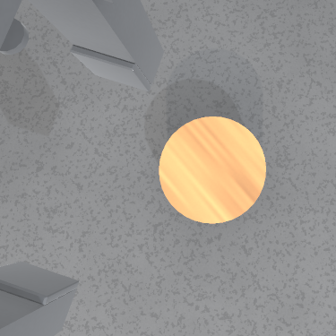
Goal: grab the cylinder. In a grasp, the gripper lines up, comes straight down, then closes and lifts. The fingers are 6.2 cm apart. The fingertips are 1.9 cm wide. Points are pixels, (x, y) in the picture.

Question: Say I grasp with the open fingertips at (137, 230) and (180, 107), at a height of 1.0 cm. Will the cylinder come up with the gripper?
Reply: No.
